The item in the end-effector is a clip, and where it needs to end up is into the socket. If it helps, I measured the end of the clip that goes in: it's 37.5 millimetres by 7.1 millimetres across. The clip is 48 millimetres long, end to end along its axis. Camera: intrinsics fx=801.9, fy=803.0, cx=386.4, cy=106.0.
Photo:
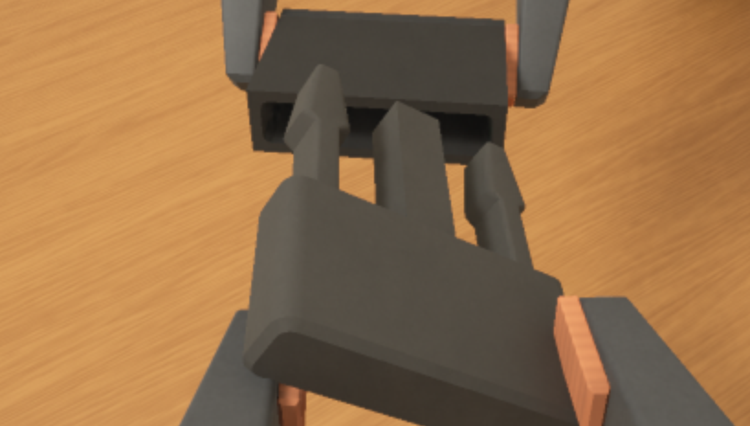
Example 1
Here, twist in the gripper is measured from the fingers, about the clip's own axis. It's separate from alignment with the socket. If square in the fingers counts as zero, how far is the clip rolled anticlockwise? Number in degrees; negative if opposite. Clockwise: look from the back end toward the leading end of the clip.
-31
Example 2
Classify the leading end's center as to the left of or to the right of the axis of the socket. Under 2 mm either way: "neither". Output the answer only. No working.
right
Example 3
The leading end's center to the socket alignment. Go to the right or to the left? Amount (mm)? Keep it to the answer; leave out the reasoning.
4.5 mm left
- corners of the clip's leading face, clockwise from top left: (319, 62), (506, 150), (480, 179), (296, 97)
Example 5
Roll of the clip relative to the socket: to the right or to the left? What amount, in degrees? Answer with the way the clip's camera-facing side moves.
31° right
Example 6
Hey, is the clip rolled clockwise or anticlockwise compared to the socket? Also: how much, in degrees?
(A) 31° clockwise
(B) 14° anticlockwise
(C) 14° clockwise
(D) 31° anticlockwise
A
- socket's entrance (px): (375, 129)
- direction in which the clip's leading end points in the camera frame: [-0.04, -0.61, 0.79]
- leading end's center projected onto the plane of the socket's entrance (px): (409, 96)
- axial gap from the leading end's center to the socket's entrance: 7.9 mm
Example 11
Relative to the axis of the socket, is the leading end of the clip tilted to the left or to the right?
left
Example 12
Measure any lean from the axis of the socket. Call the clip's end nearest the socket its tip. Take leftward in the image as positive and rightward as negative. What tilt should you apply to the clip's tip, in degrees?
-9°
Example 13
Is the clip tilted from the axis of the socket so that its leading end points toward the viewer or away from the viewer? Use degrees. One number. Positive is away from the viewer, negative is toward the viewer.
-2
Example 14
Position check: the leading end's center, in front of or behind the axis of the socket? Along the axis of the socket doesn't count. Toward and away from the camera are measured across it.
in front
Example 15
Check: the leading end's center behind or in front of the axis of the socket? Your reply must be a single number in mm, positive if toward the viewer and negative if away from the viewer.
7.6
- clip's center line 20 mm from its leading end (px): (414, 217)
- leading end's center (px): (404, 124)
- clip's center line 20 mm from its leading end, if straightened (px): (392, 211)
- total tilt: 9°
